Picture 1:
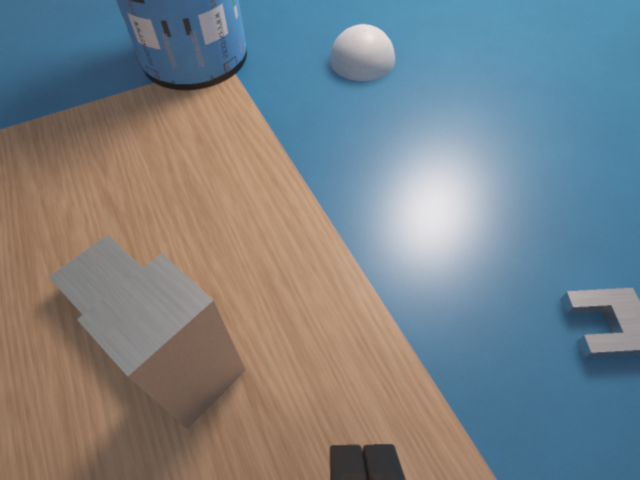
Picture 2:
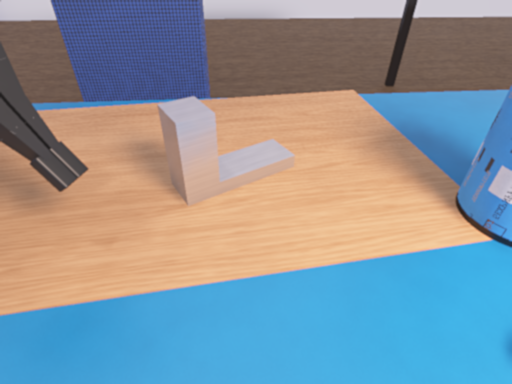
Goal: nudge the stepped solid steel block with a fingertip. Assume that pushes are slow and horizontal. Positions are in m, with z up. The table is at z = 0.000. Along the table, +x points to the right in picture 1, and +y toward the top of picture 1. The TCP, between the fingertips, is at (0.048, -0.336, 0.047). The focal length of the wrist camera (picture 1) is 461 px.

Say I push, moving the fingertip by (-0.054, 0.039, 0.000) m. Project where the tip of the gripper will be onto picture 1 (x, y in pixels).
(199, 335)

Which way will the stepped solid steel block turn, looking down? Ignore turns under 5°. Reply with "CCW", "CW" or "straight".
straight
